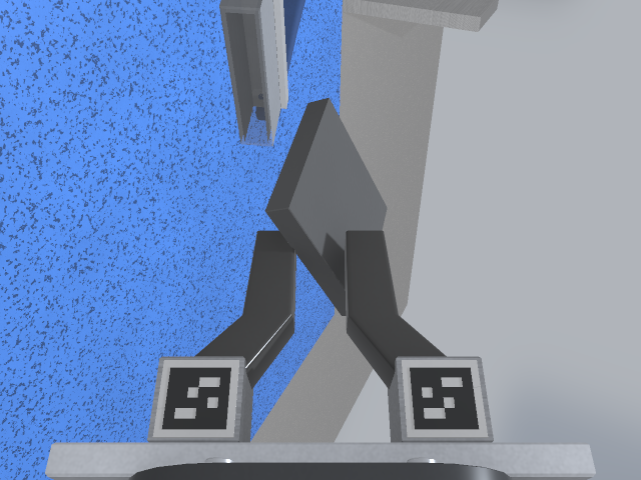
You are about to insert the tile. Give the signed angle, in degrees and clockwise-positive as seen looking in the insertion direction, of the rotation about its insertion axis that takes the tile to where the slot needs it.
+27°
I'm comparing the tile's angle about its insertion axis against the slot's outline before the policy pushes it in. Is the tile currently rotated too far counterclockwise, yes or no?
Yes.
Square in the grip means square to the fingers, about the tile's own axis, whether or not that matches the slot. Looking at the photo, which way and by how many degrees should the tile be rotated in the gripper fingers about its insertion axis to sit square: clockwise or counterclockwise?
clockwise, 26°
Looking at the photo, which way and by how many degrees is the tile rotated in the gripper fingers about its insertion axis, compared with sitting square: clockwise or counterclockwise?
counterclockwise, 26°
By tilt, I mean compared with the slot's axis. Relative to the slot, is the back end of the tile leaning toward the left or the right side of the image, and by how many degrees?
Toward the left side, 8 degrees
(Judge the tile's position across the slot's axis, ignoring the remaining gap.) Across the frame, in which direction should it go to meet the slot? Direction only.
left
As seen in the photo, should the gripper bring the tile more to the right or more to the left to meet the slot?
It should bring it more to the left.
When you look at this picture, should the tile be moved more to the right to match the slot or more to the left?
left
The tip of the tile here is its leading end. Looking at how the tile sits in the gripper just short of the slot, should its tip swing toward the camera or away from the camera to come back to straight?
Its tip should swing 3° toward the camera.
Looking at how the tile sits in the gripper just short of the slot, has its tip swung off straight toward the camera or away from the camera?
Its tip has swung 3° away from the camera.
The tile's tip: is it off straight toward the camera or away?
Away, by 3°.
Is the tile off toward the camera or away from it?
away
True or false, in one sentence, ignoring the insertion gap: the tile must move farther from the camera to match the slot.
False, it must not move farther from the camera.
